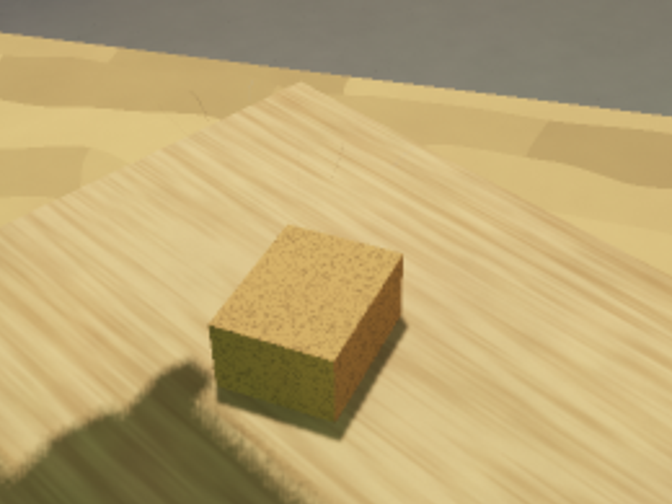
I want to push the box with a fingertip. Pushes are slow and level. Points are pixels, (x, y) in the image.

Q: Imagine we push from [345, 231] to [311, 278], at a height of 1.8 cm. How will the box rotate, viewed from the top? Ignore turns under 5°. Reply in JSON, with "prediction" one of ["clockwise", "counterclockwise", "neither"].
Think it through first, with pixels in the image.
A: In the image, it goes mostly down.
The center of mass is at [310, 319]. Projected to the push's height, it's at [310, 312].
The push's line passes left of the center of mass.
Pushing down, left of the center of mass, turns it counterclockwise.
Answer: {"prediction": "counterclockwise"}
